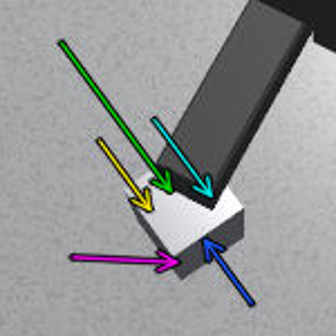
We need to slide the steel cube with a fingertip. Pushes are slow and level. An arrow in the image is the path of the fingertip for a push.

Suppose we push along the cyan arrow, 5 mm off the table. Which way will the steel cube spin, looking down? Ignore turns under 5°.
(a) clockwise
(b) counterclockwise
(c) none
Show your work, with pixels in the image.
The push goes from (154, 119) to (210, 195).
In the image, it goes mostly down.
The center of mass is at (187, 214). Projected to the push's height, it's at (188, 221).
The push's line passes right of the center of mass.
Pushing down, right of the center of mass, turns it clockwise.
Answer: a
